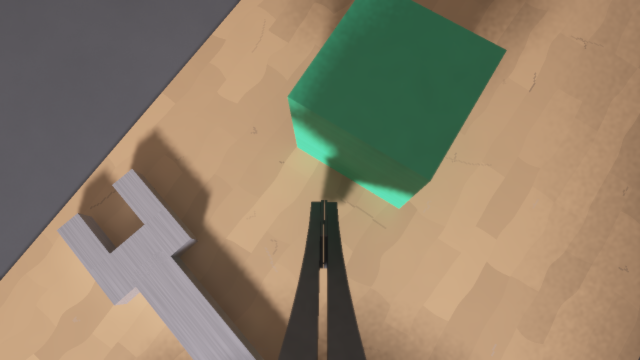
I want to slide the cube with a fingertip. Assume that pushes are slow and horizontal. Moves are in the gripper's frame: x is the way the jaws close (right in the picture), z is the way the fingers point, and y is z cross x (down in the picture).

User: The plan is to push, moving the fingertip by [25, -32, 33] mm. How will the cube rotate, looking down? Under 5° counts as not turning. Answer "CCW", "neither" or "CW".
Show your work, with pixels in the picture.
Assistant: The push goes from [324, 215] to [378, 120].
In the picture, it goes mostly up.
The center of mass is at [386, 106]. Projected to the push's height, it's at [380, 120].
The push's line passes through the center of mass.
Pushing up, through the center of mass, slides it with almost no turn.
Answer: neither
